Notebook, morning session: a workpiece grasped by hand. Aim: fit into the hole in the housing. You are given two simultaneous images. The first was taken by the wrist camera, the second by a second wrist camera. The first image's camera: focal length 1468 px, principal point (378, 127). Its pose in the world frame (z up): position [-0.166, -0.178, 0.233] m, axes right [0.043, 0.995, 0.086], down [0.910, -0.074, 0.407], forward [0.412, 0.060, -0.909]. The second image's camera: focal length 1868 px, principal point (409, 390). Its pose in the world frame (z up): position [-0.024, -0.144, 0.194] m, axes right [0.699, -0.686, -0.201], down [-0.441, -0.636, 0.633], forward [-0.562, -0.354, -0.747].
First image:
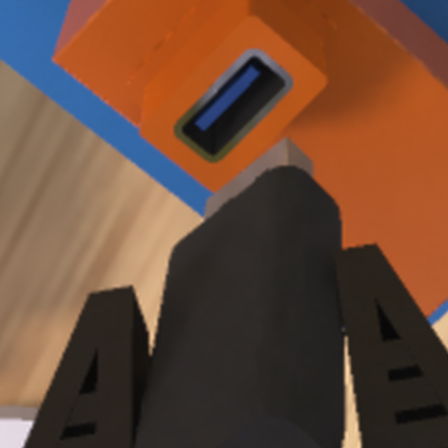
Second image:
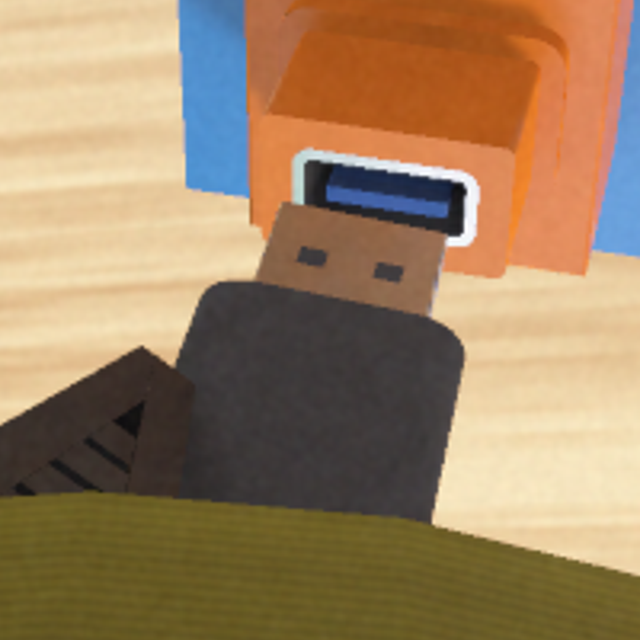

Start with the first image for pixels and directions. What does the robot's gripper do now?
Swing the workpiece's back end 3 degrees right, pivoting on its tip. Turn it 6 degrees counterclockwise, as seen from its back end. Move the workpiece 2.9 mm left and 3.7 mm toward the camera. Then push it straight in.
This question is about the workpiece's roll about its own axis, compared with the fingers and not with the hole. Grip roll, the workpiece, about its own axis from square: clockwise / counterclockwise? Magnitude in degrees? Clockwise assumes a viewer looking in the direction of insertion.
counterclockwise, 32 degrees
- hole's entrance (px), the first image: (233, 106)
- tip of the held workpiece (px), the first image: (259, 181)
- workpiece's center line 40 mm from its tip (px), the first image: (241, 399)
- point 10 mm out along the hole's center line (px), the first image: (232, 142)
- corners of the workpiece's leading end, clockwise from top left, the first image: (205, 199), (287, 134), (315, 162), (233, 227)
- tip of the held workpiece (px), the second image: (361, 240)
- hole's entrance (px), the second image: (384, 198)
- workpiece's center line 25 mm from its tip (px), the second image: (289, 486)
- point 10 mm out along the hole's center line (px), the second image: (355, 274)
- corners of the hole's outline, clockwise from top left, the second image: (304, 157), (467, 181), (463, 238), (303, 214)
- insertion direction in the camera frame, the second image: [0.20, -0.63, 0.75]
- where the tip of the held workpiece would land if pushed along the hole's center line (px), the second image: (396, 149)
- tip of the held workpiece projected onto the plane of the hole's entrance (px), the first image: (258, 135)
